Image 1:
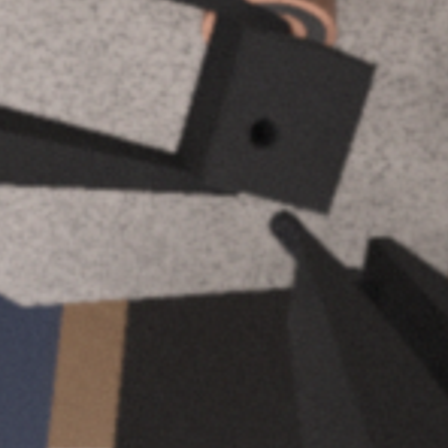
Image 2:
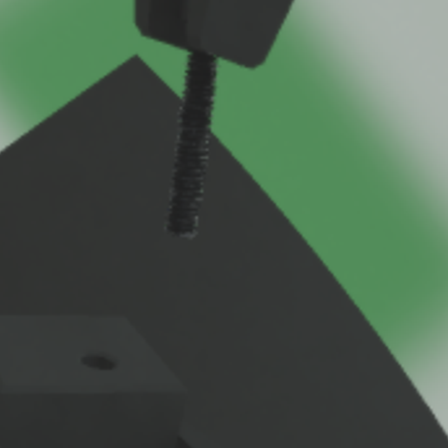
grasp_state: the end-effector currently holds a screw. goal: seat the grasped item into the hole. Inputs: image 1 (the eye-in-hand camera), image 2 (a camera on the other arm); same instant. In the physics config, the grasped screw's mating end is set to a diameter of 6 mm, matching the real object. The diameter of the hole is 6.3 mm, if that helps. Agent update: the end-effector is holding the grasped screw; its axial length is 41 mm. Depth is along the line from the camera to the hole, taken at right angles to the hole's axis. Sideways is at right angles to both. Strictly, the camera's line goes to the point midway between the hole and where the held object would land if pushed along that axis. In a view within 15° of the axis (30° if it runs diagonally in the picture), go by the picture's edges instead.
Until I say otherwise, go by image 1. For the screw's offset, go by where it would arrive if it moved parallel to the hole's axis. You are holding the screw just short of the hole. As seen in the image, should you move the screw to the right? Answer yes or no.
Yes

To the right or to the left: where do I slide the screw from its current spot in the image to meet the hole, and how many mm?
To the right, 2.0 mm

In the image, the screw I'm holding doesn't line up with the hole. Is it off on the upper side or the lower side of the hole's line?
lower

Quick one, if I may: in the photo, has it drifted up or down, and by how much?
Down, 12.0 mm
